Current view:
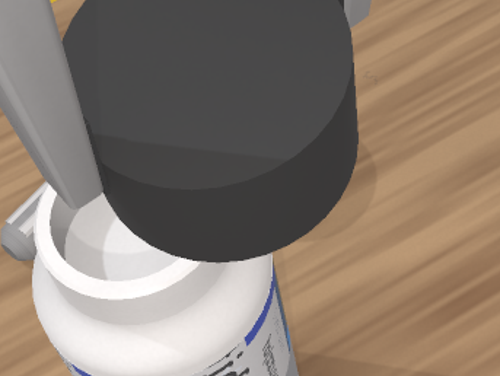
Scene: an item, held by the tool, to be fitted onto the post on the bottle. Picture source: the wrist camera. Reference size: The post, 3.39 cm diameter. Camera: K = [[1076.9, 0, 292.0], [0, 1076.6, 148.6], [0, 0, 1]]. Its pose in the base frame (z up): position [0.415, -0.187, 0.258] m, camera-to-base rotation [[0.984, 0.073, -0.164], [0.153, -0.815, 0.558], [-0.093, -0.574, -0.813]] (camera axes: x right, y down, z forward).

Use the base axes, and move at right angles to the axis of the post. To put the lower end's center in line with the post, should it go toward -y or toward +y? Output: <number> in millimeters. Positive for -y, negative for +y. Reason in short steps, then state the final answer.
Move to the right ≈ -18.7 mm, along [0.89, 0.46, 0.00]
Move away from the viewer ≈ 8.6 mm, along [-0.46, 0.89, 0.00]
y: -18.7 × 0.46 + 8.6 × 0.89 = -0.9 mm
Answer: 0.9
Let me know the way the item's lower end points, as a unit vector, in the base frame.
[-0.02, 0.10, -0.99]
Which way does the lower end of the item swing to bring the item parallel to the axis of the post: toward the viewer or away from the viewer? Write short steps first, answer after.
If it were straight, the item would be seen about 37° from end-on
It's seen about 31° from end-on
Its rear end leans 37 - 31 = 6° toward the viewer, so its lower end points away from the viewer
Answer: Toward
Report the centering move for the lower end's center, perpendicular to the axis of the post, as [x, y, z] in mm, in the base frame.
[-20.6, -1.0, 0.0]
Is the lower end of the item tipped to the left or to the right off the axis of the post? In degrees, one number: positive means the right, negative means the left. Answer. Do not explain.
1
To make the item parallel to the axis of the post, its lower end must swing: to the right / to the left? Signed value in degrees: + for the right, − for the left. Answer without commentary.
-1
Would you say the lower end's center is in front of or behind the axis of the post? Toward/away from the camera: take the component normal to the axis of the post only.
In front
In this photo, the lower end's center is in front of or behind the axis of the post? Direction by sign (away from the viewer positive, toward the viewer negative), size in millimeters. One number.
-8.6
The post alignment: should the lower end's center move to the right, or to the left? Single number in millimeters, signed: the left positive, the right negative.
18.7
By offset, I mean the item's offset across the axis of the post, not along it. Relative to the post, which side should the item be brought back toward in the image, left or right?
Left
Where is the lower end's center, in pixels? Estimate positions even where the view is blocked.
[227, 142]
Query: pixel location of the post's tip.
[128, 210]
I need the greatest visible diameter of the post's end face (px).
189 px
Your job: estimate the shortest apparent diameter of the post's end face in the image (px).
153 px
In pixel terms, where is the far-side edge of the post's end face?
[108, 140]
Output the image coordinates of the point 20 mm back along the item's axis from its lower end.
[207, 71]
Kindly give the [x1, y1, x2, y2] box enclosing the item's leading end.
[97, 35, 357, 262]
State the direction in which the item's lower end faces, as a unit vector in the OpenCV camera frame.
[0.08, 0.49, 0.87]
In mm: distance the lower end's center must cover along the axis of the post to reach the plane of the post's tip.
21.6 mm
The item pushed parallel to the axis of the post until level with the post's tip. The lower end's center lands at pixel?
[245, 215]
